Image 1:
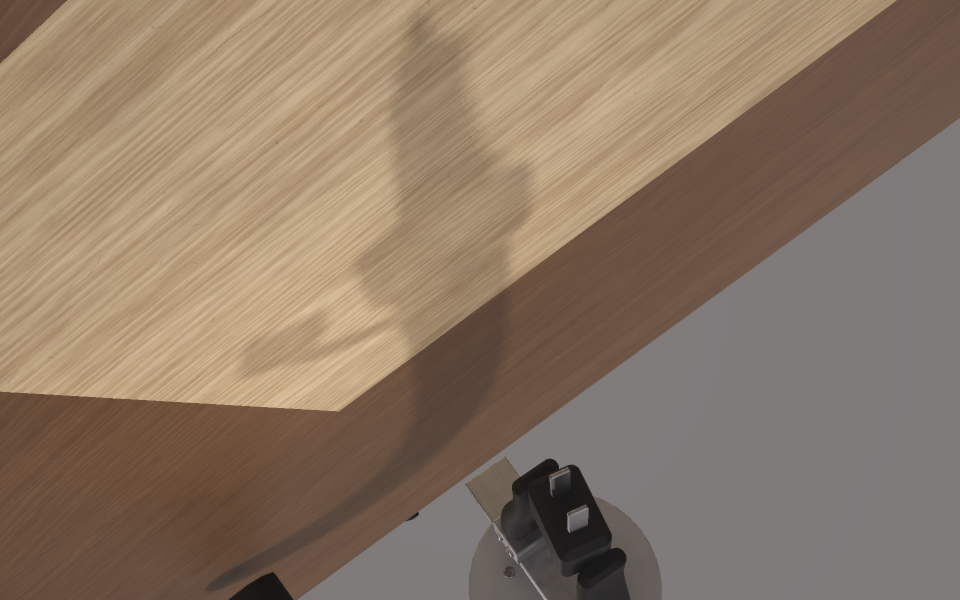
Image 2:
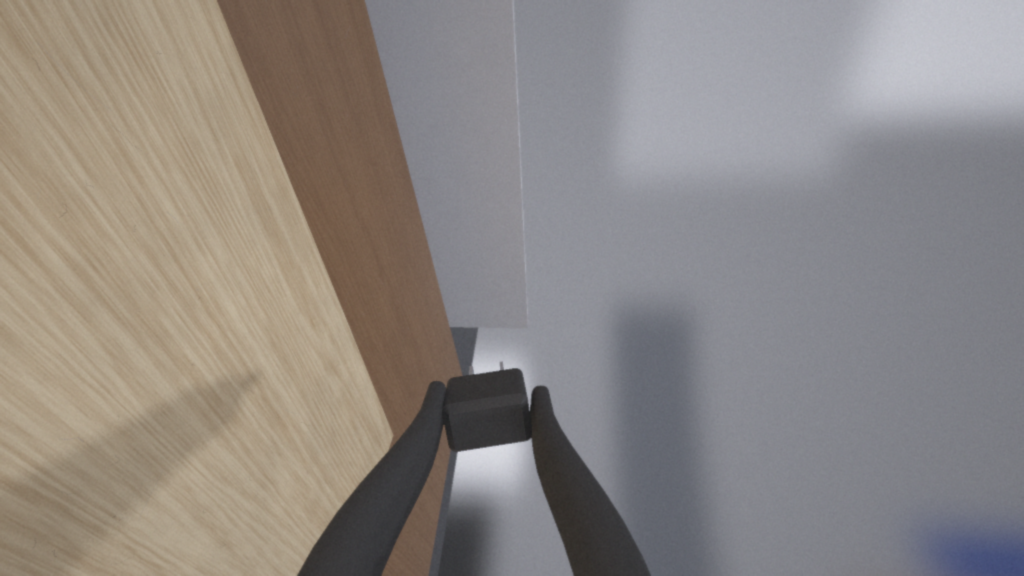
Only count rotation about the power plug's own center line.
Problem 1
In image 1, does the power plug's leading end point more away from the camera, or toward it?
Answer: Toward
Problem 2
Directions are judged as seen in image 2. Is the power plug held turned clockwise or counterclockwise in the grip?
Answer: Counterclockwise
